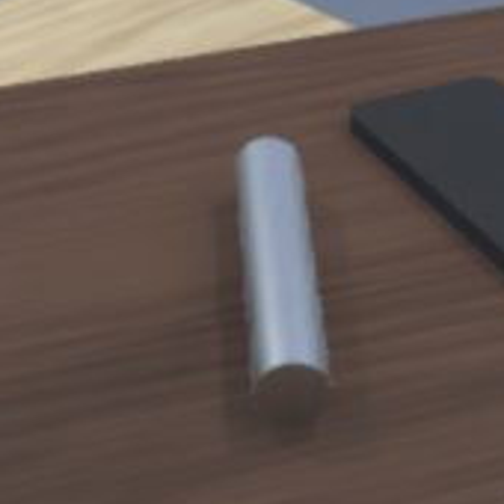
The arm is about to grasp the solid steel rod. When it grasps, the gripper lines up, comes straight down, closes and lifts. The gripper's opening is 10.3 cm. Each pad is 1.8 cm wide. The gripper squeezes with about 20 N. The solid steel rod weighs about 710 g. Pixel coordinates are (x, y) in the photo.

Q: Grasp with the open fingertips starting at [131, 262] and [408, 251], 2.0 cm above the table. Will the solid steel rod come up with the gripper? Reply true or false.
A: false
